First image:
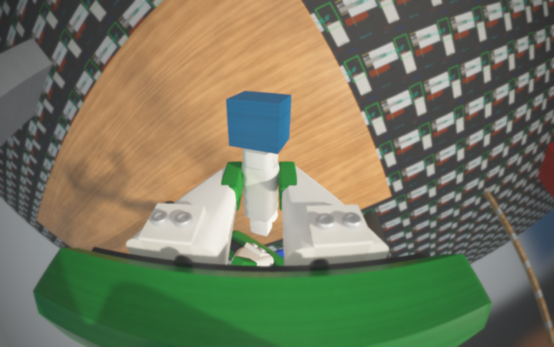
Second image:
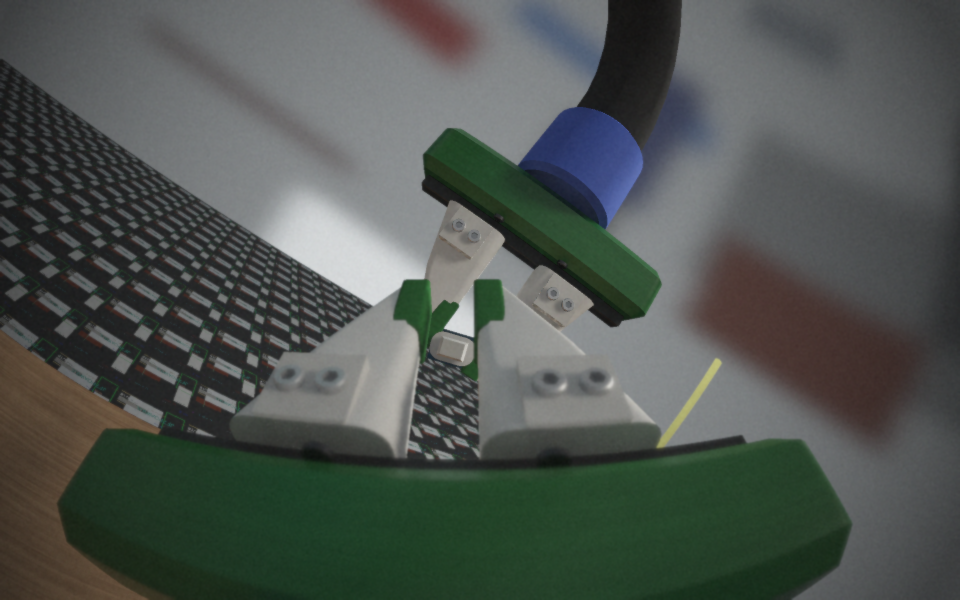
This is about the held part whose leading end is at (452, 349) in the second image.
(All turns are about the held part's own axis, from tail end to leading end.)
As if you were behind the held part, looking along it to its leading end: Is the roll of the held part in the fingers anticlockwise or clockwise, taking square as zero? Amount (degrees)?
Clockwise, 20°
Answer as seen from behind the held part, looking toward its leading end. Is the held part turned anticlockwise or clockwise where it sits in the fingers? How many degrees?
Clockwise, 20°
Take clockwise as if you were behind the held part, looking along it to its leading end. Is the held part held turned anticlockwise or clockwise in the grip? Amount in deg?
Clockwise, 20°
